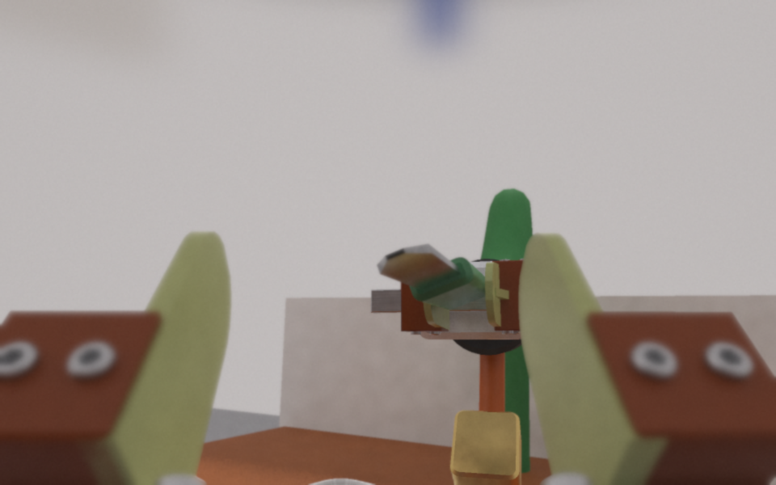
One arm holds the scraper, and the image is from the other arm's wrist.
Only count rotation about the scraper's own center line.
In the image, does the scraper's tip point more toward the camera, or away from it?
Toward
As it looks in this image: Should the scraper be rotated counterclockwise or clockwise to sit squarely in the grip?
Clockwise
